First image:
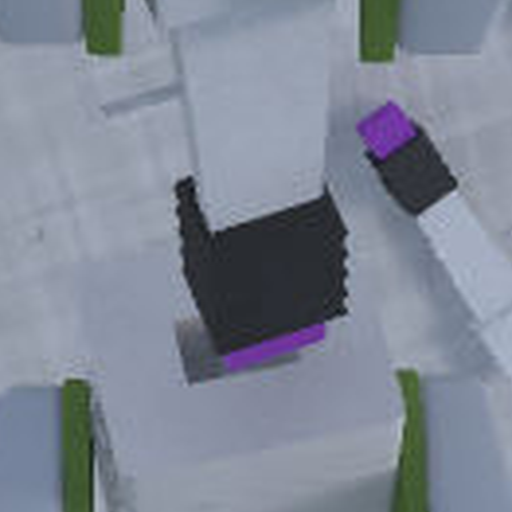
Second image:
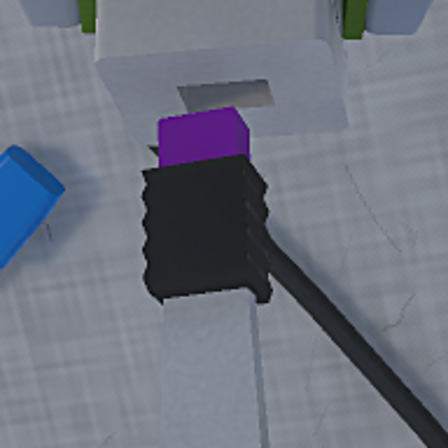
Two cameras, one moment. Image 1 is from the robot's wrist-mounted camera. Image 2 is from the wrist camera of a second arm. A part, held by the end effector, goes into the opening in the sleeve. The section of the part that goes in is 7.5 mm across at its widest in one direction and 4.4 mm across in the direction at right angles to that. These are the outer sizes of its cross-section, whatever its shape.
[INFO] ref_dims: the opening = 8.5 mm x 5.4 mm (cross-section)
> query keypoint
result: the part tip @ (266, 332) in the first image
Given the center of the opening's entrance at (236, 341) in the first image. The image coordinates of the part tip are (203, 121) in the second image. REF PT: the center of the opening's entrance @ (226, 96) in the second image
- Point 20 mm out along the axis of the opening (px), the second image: (226, 295)
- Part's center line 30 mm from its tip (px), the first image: (253, 87)
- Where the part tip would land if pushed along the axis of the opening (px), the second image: (203, 89)
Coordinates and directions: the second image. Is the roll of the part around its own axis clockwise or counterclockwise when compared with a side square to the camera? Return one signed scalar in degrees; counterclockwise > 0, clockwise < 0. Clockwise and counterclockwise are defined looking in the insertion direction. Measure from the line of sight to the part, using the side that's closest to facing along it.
17
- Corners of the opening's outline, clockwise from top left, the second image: (176, 86), (266, 78), (275, 105), (188, 112)
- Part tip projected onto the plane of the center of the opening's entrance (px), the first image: (266, 355)
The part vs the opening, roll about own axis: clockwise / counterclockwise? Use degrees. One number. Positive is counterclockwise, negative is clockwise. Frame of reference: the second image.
7
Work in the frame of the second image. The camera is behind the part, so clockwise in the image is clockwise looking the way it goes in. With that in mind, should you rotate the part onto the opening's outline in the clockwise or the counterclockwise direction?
Rotate it in the clockwise direction.
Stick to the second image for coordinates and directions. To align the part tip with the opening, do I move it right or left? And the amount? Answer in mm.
Right, 2.1 mm
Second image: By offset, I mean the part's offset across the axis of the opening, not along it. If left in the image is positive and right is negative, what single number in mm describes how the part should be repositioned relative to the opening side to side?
-2.1 mm
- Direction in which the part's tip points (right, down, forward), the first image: [-0.01, 0.48, 0.88]
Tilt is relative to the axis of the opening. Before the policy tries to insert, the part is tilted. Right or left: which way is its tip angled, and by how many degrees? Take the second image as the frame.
Left, 2 degrees
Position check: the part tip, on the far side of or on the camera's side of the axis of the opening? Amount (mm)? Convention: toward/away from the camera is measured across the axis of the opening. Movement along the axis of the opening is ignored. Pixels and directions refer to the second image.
Camera's side, 1.2 mm
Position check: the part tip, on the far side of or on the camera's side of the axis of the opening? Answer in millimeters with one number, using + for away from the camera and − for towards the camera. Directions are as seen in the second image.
-1.2
